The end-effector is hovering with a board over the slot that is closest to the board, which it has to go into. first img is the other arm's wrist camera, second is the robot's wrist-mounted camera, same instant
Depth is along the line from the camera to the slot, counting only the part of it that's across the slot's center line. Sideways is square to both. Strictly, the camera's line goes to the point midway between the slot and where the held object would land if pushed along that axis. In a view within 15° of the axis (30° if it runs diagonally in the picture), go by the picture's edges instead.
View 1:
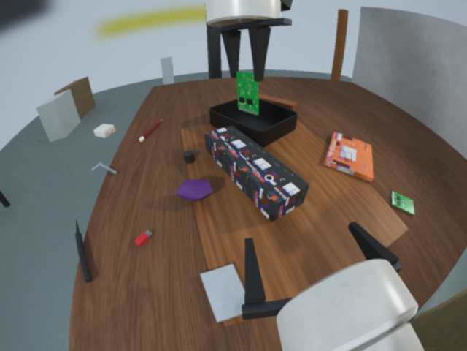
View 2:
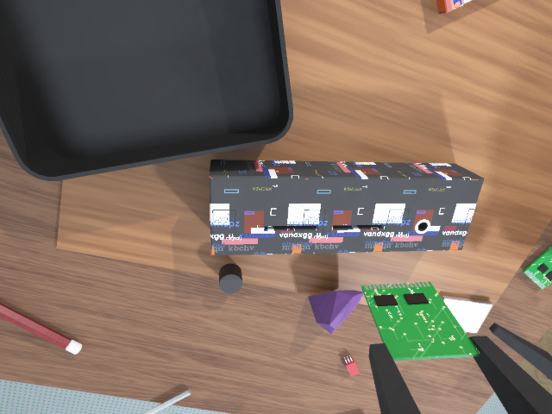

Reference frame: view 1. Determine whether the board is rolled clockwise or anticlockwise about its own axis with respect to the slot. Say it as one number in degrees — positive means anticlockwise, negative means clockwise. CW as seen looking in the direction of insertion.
6
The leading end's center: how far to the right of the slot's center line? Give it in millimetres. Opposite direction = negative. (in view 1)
-1.5
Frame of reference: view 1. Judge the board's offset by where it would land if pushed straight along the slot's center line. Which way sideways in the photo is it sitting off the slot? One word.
left
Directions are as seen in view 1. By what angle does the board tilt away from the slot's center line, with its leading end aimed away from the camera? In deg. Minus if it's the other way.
-5
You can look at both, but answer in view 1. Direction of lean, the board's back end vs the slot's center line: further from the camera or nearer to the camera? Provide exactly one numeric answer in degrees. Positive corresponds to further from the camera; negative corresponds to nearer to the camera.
5
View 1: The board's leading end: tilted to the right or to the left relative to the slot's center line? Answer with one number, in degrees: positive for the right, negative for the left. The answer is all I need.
4
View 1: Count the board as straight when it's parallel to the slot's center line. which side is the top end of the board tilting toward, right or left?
left
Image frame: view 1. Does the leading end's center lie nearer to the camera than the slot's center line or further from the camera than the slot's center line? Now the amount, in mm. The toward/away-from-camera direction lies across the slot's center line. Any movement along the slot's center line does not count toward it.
3.6 mm further
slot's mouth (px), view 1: x=247, y=158
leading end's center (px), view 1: x=248, y=112
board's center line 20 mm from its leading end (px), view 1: x=247, y=95
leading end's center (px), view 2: x=395, y=284
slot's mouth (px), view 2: x=358, y=227
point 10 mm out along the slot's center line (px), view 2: x=364, y=234
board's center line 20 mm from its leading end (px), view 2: x=409, y=311
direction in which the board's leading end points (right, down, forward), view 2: [-0.02, -0.42, 0.91]
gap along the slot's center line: 64.5 mm
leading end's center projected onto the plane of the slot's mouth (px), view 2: x=353, y=226
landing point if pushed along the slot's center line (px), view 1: x=246, y=157
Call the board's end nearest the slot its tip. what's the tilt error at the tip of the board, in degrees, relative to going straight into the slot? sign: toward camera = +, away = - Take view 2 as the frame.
-4°
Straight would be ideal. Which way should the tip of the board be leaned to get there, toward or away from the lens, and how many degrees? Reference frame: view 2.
Toward the lens, 4°
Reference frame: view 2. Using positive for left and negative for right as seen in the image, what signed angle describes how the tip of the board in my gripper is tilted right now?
-5°
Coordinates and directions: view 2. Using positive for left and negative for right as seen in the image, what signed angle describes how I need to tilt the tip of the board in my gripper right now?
5°
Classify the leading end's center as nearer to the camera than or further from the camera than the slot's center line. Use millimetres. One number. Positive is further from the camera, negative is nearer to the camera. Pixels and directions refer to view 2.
-3.1
